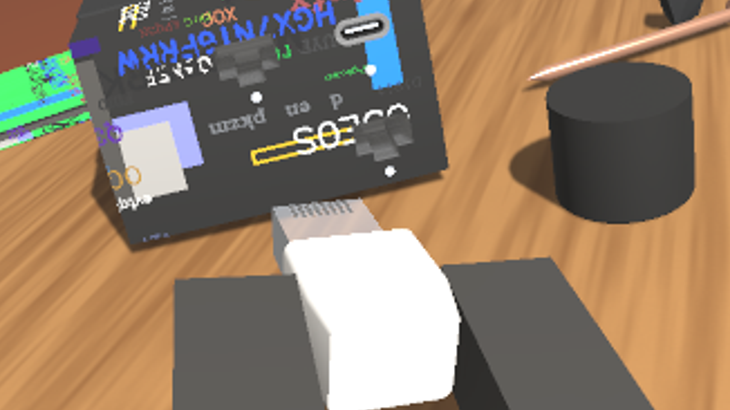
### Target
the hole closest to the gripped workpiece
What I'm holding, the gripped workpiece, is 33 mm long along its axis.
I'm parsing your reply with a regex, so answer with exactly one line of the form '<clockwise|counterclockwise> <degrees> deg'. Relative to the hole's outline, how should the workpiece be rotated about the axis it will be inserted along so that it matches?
counterclockwise 12 deg
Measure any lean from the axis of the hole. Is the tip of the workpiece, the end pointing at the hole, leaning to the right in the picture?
No
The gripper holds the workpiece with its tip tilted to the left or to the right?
The tip is tilted to the left.
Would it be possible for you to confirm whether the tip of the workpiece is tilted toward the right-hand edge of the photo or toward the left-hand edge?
It is tilted toward the left-hand edge.
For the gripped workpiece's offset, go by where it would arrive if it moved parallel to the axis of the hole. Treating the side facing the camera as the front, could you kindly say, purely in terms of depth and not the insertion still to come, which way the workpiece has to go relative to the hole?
Toward the front
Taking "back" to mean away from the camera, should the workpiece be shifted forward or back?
forward
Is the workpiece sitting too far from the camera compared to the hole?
Yes
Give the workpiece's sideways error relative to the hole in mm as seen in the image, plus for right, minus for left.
+4.2 mm
